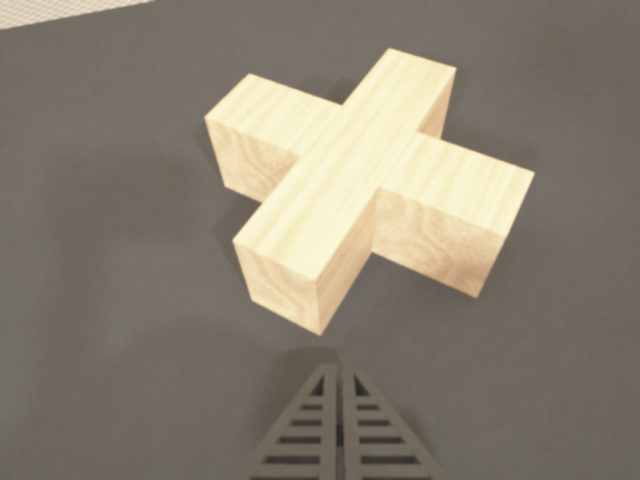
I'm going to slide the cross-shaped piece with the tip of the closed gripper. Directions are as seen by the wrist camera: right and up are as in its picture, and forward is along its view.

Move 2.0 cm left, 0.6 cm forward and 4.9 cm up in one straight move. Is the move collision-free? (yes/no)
no
